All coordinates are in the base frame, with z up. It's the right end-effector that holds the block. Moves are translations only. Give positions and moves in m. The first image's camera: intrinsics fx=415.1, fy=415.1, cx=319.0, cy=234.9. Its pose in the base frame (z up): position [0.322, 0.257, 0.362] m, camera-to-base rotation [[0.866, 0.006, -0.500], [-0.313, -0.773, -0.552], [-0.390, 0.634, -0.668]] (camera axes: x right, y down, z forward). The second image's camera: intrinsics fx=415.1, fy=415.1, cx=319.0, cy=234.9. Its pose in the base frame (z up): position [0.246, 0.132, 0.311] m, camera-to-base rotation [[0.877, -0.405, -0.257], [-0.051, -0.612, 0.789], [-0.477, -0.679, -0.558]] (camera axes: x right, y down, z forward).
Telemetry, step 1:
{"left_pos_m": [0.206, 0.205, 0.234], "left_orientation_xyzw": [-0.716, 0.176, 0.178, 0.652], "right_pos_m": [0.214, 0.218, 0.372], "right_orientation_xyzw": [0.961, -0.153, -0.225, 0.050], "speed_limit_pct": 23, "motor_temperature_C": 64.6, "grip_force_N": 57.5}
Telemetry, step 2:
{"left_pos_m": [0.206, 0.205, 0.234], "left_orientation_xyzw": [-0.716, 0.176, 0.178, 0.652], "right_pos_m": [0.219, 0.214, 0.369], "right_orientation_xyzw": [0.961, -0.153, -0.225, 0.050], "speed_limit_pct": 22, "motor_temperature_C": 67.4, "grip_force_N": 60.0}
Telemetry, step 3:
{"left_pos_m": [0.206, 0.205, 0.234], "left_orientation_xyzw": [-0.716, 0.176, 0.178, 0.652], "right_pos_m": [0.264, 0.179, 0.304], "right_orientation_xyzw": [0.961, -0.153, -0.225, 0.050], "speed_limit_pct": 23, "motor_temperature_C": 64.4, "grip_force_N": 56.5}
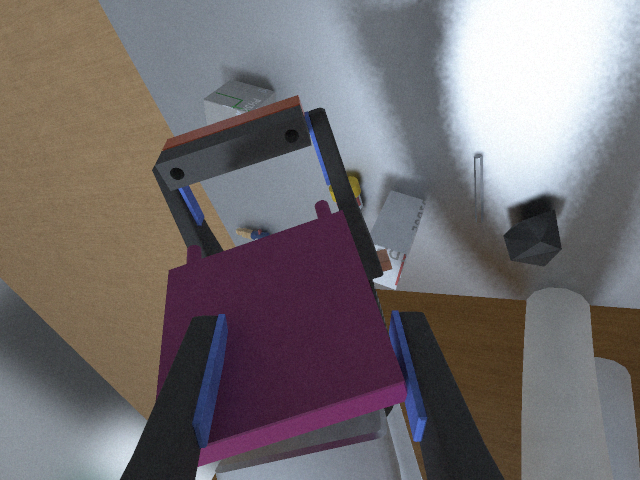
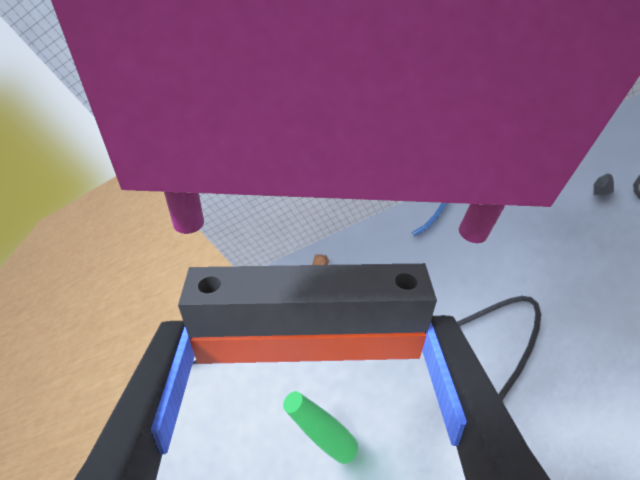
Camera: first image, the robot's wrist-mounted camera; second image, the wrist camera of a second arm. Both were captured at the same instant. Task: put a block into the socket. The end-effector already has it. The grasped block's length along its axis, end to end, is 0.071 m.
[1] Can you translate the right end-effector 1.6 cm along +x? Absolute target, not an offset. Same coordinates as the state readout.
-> [0.280, 0.179, 0.304]
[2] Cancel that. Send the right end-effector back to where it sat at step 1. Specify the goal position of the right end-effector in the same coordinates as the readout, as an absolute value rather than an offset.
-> [0.214, 0.218, 0.372]
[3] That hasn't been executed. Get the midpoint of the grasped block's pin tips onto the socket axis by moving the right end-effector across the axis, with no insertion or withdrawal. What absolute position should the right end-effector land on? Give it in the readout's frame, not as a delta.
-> [0.261, 0.194, 0.307]
